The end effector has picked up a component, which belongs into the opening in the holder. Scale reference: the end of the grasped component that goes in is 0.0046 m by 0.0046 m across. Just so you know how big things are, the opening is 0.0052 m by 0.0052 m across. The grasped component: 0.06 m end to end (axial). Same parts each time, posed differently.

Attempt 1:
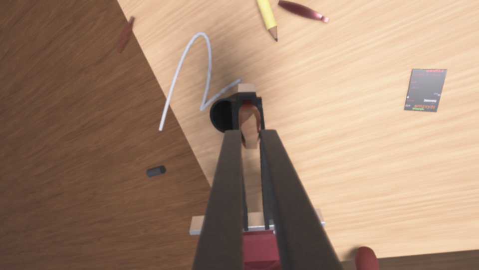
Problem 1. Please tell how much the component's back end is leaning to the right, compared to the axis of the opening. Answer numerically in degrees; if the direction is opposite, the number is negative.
0
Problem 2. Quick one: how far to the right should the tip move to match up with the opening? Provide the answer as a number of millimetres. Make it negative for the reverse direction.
0
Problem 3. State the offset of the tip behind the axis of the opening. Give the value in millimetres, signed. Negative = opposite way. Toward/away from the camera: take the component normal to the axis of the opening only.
0
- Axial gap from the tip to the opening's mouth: 0 mm

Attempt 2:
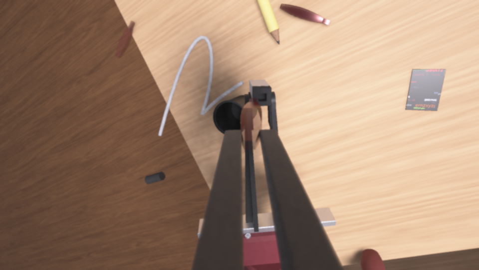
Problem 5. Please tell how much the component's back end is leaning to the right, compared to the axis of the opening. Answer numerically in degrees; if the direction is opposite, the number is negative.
-6
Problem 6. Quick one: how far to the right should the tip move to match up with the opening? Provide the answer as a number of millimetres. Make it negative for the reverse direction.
6
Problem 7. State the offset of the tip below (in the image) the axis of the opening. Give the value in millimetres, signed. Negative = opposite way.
2
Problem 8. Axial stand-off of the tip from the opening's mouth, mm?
Can't tell exactly when looking along the axis: roughly 0 to 4 mm. A side view would settle it.

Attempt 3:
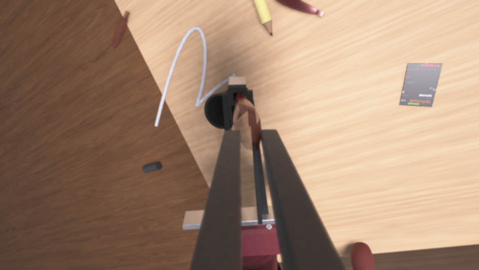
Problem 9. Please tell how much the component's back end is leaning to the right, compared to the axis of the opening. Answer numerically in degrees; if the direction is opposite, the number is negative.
5
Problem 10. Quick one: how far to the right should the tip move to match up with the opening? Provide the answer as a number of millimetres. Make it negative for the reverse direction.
-2
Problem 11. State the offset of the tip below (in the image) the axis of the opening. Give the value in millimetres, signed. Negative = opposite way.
0
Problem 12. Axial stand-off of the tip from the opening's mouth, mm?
Can't tell exactly when looking along the axis: roughly 0 to 4 mm. A side view would settle it.

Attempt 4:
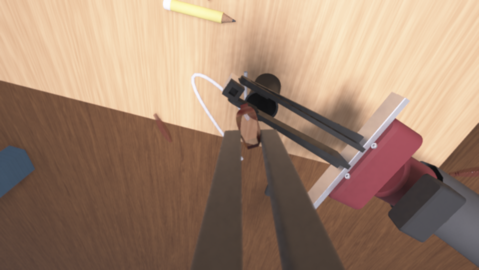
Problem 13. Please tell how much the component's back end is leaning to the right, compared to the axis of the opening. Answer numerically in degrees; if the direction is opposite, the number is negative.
1
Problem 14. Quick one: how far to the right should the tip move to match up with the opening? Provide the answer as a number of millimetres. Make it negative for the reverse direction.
-7
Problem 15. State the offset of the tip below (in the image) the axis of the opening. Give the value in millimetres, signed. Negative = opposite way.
6
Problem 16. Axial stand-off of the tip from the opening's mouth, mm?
Can't tell exactly when looking along the axis: roughly 1 to 20 mm. A side view would settle it.
